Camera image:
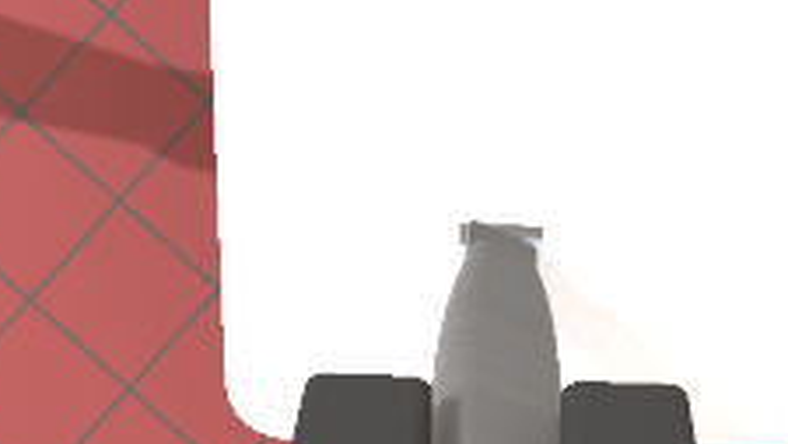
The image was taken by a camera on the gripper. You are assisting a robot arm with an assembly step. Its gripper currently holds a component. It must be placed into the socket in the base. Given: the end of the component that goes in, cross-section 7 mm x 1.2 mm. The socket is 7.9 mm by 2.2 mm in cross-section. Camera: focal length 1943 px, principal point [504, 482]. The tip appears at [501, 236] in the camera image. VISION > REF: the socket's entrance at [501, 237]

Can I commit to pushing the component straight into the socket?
No. Turn the component 22 deg anticlockwise, as seen from its rear end. Then guide it straight in.
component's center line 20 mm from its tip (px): [499, 318]
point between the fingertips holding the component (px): [495, 437]
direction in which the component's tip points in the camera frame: [0.01, -0.47, 0.88]
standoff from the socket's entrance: 0.01 cm
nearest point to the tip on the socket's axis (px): [501, 237]
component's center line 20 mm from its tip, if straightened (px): [499, 318]
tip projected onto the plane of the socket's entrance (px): [501, 235]
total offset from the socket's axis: 0.02 cm
